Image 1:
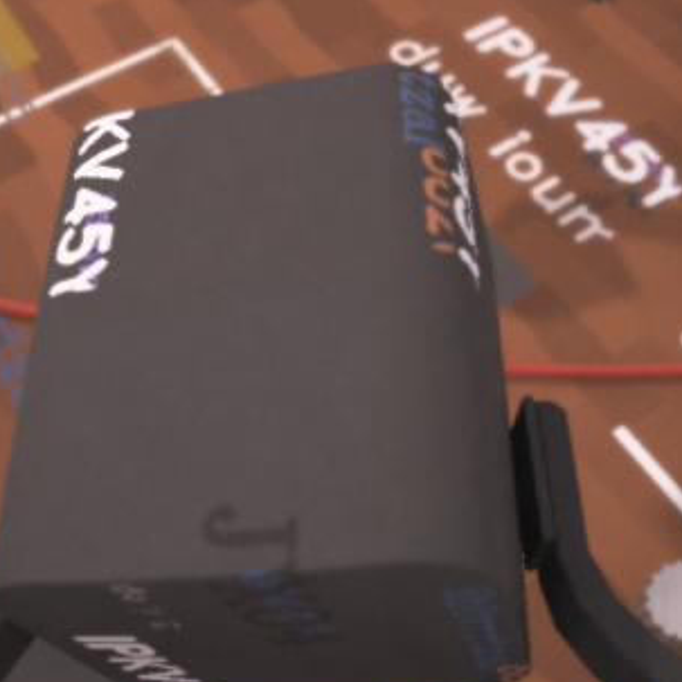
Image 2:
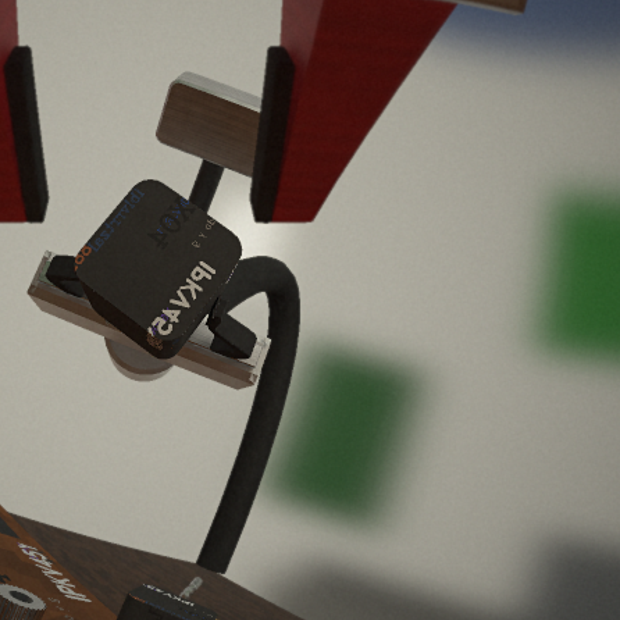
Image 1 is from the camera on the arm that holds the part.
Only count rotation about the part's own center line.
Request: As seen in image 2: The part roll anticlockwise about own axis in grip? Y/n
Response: no
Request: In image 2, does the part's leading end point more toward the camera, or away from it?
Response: toward
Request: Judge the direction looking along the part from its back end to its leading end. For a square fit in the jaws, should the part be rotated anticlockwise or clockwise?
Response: clockwise
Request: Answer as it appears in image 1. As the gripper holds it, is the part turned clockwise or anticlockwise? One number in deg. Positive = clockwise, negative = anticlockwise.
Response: -16
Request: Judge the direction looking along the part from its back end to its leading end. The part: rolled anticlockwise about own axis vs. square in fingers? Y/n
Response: yes
